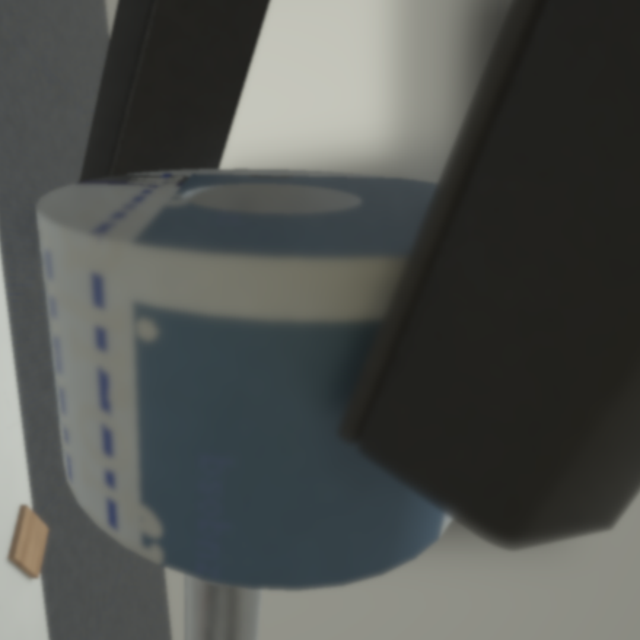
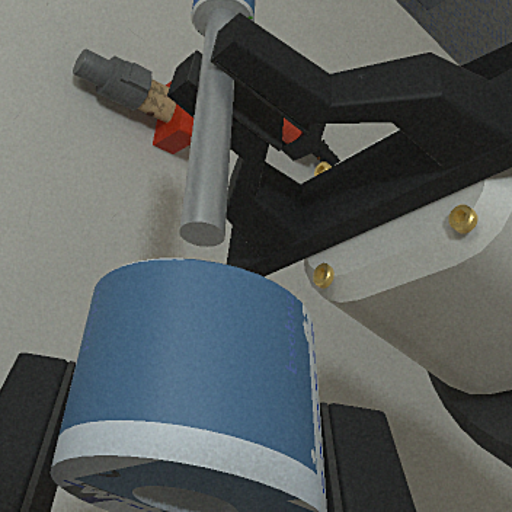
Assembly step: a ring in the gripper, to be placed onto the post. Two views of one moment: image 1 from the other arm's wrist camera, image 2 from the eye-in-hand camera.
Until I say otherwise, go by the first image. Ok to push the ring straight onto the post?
Not yet. Shift the ring 1.8 mm left. Then guide it straight on.
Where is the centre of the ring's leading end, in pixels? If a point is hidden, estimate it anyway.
(253, 438)
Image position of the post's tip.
(224, 554)
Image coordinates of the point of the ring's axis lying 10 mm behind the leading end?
(261, 320)
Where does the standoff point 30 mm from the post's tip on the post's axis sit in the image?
(239, 206)
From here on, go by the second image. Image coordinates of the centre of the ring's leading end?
(200, 314)
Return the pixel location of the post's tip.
(202, 234)
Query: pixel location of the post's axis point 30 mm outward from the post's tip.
(177, 497)
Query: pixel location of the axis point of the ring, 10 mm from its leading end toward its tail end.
(192, 405)
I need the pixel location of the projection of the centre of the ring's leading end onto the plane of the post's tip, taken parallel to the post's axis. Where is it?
(207, 229)
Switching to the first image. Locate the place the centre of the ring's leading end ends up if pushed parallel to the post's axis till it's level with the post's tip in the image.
(245, 553)
